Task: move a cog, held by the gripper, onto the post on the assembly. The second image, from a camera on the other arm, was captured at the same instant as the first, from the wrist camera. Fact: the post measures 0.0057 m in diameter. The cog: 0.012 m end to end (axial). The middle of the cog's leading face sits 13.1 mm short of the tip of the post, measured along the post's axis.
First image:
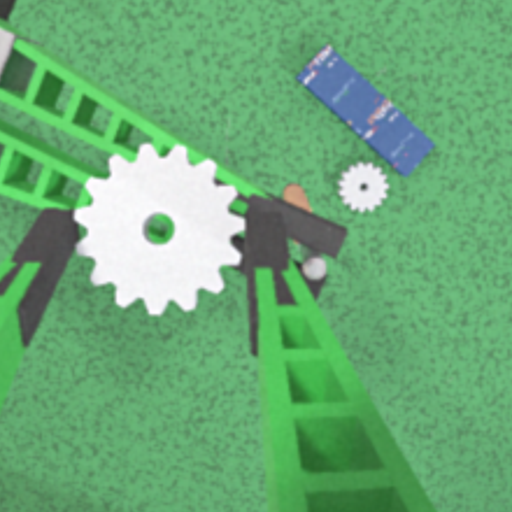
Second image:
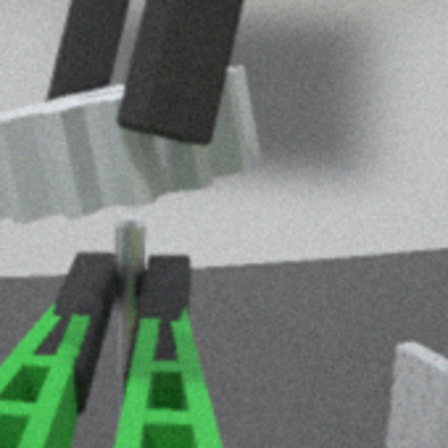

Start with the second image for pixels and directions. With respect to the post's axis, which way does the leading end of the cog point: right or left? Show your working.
Leading end at (120, 182)
10 mm back along its center line: (105, 107)
If it were straight, that would be at (121, 105)
The difference has a component of 16.5 px left
At about 7.76 px/mm, that's 16.5 / 7.76 = 2.1 mm
Its rear end leans asin(2.1 / 10) = 12° that way, so its leading end points right
So: right
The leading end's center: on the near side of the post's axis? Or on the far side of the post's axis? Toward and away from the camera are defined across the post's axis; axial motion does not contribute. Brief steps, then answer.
The second image: leading end at (120, 182), post at (130, 218)
The first image: leading end at (163, 230), post at (315, 269)
Let g be the gap along the axis, d the offset away from the second image's camera, and s the offset to the right in the second image
s ≈ -1.4 mm
In the second image it looks 4.7 mm out along the axis: 0.98 g + 0.22 d = 4.7
In the first image it looks -30.9 mm across the axis (right is positive): 0.84 d - 0.55 s = -30.9
Solving: g = 13.3 mm, d = -37.7 mm
So: near side
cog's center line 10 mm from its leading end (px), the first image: (159, 229)
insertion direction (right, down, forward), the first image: [0.02, -0.01, 1.00]
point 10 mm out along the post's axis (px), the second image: (130, 164)
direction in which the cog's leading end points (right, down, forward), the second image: [0.18, 0.97, 0.16]
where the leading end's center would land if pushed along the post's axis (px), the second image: (120, 279)
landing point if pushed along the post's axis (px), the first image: (171, 220)
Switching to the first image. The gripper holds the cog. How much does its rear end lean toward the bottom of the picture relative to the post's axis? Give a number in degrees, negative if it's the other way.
-12
